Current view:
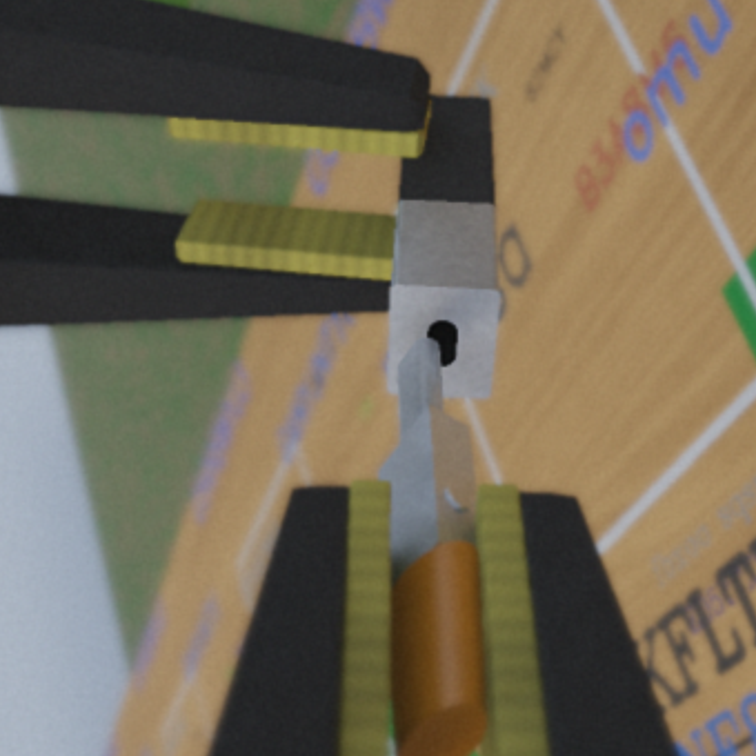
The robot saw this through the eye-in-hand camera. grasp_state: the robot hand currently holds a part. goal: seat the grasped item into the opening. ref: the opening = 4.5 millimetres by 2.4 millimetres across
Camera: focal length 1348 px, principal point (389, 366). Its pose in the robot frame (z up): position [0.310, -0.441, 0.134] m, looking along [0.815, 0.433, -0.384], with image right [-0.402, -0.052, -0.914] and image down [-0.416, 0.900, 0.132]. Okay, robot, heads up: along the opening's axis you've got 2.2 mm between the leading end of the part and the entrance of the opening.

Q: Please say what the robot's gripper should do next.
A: Tilt the part's rear end 3.0° left and 5.2° away from the camera, pivoting on its tip. Roll it 30.4° counterclockwise, as seen from its rear end. Move the part 0.0018 m right. Then guide it straight in.
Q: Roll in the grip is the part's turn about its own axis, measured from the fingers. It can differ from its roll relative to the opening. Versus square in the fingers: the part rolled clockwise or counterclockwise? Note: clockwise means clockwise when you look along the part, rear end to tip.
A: Clockwise
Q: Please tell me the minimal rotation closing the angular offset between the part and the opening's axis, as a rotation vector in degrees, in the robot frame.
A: [-2, 3, -5]
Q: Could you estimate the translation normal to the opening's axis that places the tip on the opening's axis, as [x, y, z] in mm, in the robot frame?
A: [-0.8, 0.0, -1.7]
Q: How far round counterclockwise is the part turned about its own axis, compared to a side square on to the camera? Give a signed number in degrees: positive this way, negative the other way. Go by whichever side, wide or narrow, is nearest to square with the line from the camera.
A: -36.0
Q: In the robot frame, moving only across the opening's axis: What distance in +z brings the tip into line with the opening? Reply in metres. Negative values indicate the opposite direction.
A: -0.0017
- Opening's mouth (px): (442, 343)
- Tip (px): (418, 358)
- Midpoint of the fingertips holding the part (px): (430, 531)
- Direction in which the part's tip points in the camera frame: [-0.01, -0.51, 0.86]
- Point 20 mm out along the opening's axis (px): (438, 515)
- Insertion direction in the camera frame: [0.04, -0.59, 0.81]
